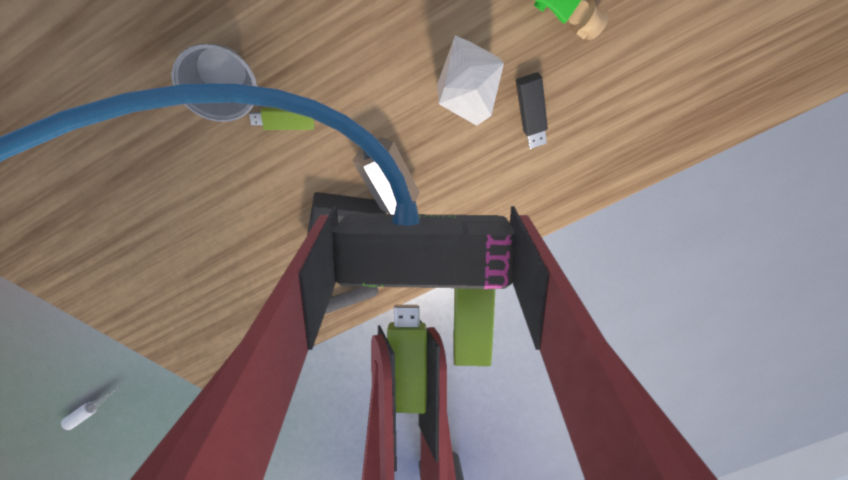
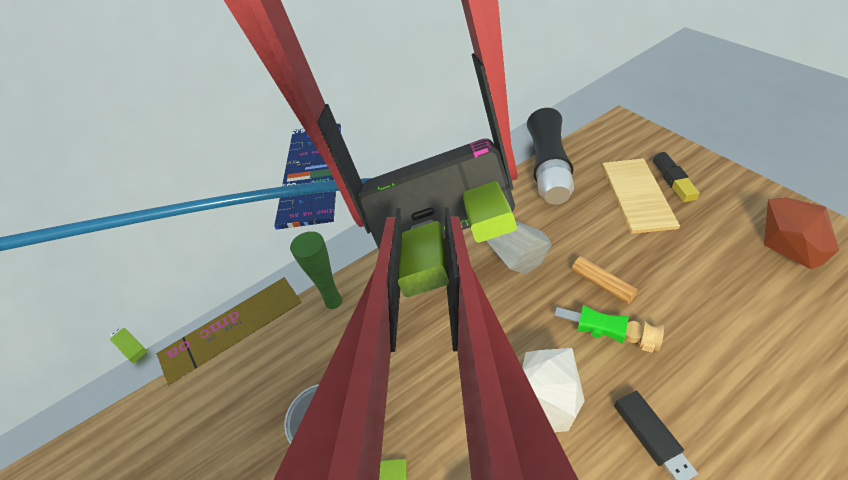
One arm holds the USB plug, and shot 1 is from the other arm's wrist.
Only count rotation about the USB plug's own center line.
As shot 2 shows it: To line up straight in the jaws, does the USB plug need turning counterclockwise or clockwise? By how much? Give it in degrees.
20° clockwise
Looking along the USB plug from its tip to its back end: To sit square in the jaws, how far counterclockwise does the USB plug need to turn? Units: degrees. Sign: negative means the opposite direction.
20
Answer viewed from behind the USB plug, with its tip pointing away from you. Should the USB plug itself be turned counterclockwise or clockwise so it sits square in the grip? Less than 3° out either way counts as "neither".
clockwise
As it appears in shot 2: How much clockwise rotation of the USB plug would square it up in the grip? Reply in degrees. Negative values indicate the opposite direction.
20
